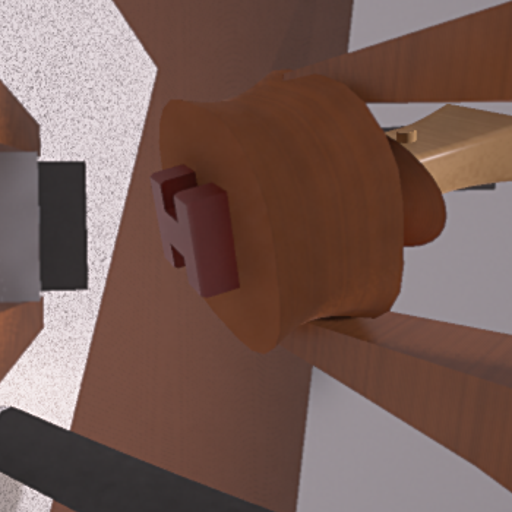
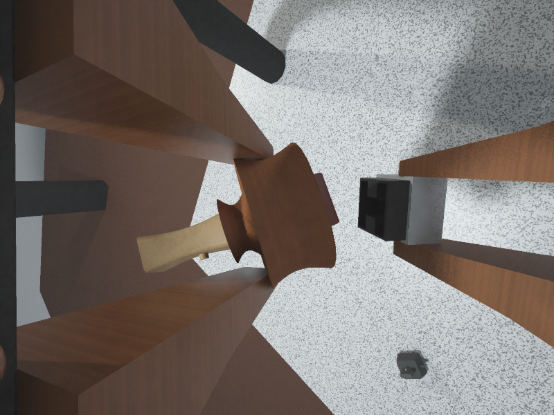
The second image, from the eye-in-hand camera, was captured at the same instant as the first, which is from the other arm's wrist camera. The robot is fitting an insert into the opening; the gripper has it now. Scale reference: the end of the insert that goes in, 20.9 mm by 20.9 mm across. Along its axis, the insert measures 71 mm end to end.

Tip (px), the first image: [174, 233]
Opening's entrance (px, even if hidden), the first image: [78, 225]
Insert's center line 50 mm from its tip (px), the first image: [394, 167]
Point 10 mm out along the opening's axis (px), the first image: [127, 224]
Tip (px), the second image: [324, 202]
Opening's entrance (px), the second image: [371, 206]
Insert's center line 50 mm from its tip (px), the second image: [207, 238]
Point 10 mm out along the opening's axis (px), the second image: [348, 207]
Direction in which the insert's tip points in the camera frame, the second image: [0.95, -0.29, 0.13]
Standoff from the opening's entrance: 20.2 mm
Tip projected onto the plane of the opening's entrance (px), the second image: [369, 201]
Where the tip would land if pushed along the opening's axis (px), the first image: [77, 235]
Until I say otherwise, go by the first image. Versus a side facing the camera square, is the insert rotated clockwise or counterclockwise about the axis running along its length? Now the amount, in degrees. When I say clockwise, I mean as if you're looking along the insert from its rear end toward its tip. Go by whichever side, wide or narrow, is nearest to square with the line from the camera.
Counterclockwise, 27°
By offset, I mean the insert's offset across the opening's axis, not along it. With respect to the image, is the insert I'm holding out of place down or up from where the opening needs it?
down
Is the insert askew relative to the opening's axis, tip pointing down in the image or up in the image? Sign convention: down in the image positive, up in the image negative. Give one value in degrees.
+15
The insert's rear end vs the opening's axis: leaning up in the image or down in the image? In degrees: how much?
Up, 15°
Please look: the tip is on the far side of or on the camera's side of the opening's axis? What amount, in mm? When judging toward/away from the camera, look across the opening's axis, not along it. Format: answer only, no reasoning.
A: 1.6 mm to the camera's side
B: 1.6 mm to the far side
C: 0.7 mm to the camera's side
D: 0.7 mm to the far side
B
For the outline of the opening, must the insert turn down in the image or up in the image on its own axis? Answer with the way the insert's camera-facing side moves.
Up
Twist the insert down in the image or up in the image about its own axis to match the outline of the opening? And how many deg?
Up, 21°
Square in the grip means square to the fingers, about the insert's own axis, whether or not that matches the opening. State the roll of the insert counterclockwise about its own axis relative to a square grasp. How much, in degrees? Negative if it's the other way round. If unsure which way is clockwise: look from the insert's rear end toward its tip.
+10
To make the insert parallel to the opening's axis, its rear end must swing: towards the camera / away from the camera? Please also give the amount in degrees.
0°
